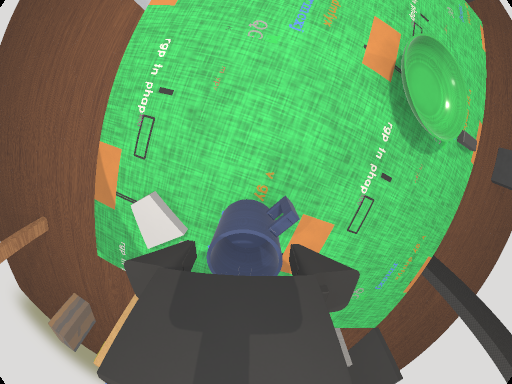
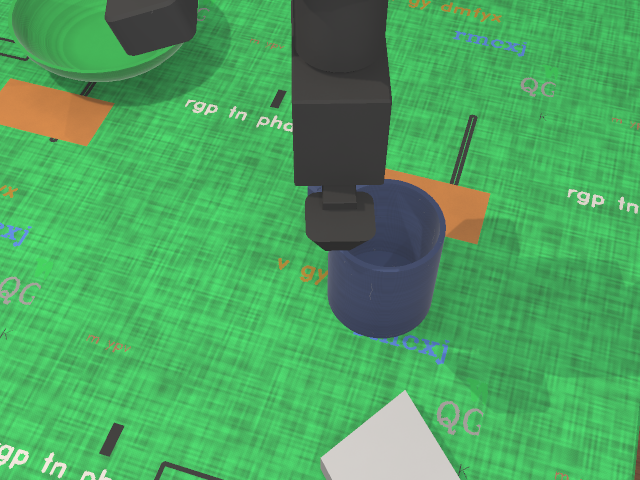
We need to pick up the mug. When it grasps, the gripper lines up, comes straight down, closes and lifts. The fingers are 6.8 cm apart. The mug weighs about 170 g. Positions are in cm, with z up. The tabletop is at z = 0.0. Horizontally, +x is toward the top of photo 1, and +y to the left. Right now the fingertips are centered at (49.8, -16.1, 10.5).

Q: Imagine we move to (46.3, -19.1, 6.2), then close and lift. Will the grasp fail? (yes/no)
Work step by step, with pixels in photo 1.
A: Open fingertips: (242, 256) and (310, 256)
Their height above the table: 6.2 cm
Way in: clear.
The fingers overlap it by 1.5 cm from their tips.
Width at the pads: 0.5 cm
Once gripped, the pads press on it about 10° from head-on.
Weight: about 170 g
Center of mass: (250, 235), 2.9 cm horizontally from the middle of where it's gripped
The pads can hold that.
Answer: no
